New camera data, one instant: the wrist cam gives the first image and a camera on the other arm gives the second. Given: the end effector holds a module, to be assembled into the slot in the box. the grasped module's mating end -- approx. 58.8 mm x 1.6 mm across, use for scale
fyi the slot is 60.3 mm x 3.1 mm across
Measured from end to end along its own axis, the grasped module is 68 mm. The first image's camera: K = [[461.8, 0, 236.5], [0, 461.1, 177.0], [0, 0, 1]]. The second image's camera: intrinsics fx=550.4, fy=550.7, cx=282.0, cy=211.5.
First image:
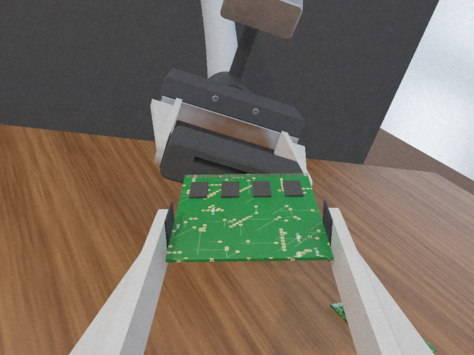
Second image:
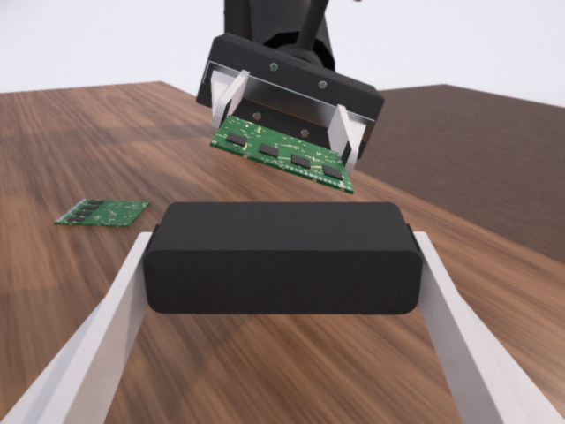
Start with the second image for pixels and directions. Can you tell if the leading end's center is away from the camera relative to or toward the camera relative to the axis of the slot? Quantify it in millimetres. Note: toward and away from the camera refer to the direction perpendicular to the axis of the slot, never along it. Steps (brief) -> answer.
The second image: leading end at (282, 168), slot at (268, 216)
The first image: leading end at (246, 175), slot at (247, 174)
Let g be the gap along the axis, d the offset away from the second image's camera, and s the offset to the right in the second image
s ≈ 4.5 mm
In the second image it looks 18.8 mm out along the axis: 0.44 g - 0.9 d + 0.02 s = 18.8
In the first image it looks 0.1 mm out along the axis: 0.34 g + 0.85 d - 0.39 s = 0.1
Solving: g = 25.8 mm, d = -8.2 mm
Final answer: toward, 8.2 mm
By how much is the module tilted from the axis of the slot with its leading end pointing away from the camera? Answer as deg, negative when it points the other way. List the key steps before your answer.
Leading end at (282, 168)
50 mm back along its center line: (283, 142)
If it were straight, that would be at (283, 130)
The difference has a component of 11.5 px away from the camera
At about 2.05 px/mm, that's 11.5 / 2.05 = 5.6 mm
Its back end leans asin(5.6 / 50) = 6° that way, so its leading end points toward the camera
Final answer: -6
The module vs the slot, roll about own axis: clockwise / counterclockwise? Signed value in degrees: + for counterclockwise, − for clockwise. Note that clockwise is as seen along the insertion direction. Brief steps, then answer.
Across its leading end, its midline runs from (212, 144) to (351, 192)
Matched to the slot, that would run from (208, 168) to (356, 169)
So it's rolled about 19° counterclockwise
Final answer: 19
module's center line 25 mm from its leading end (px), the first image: (247, 200)
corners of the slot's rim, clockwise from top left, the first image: (194, 156), (300, 187), (298, 192), (193, 161)
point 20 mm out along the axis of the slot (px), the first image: (249, 188)
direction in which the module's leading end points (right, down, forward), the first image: [0.00, -0.44, 0.90]
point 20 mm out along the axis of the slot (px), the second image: (269, 193)
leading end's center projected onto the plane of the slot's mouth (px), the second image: (282, 195)
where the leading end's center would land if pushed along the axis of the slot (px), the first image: (243, 159)
